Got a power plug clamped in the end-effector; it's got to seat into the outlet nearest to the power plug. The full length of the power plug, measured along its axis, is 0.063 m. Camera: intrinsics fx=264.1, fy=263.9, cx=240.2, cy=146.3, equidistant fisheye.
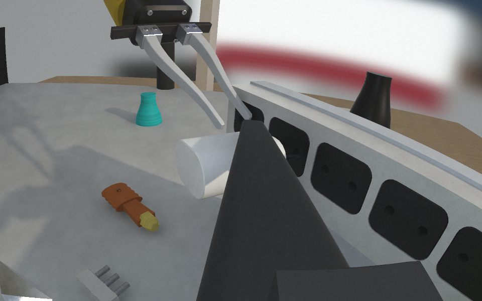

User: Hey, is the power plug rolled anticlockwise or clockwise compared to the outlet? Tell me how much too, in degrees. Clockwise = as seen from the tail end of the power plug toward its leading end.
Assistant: Anticlockwise, 4 degrees

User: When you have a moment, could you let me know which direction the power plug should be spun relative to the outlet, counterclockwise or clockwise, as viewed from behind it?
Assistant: Clockwise

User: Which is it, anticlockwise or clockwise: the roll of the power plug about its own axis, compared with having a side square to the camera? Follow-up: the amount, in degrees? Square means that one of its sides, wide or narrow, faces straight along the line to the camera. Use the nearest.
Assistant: Clockwise, 28 degrees

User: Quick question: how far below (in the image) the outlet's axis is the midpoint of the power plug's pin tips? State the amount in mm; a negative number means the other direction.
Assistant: 2

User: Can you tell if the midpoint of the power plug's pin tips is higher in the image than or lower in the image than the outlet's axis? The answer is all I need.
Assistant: Lower

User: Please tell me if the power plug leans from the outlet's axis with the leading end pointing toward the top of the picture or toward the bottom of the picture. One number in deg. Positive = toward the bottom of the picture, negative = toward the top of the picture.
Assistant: 1

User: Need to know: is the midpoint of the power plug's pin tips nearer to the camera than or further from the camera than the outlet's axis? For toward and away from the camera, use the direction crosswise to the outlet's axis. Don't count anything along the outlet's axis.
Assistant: Nearer

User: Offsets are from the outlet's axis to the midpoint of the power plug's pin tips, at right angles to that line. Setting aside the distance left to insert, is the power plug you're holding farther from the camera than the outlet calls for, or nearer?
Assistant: Nearer
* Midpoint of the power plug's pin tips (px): (286, 149)
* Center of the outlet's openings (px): (285, 146)
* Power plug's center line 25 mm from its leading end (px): (253, 156)
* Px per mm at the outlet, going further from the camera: 1.1
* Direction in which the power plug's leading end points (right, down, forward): [0.83, -0.14, 0.53]
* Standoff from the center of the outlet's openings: 3 mm
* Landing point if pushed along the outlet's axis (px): (289, 148)
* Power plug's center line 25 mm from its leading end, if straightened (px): (252, 156)
